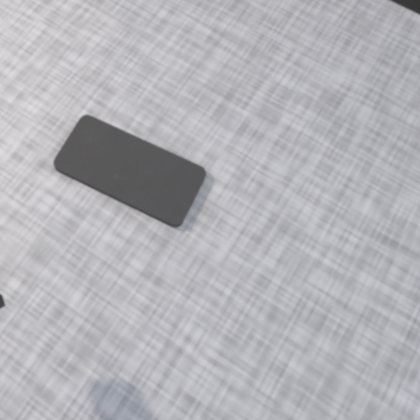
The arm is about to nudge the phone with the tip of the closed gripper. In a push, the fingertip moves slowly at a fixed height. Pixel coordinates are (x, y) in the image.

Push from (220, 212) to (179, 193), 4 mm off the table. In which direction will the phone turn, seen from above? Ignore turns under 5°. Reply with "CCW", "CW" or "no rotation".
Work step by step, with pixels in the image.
In the image, it goes mostly left.
The center of mass is at (129, 169).
The push's line passes through the center of mass.
Pushing left, through the center of mass, slides it with almost no turn.
Answer: no rotation
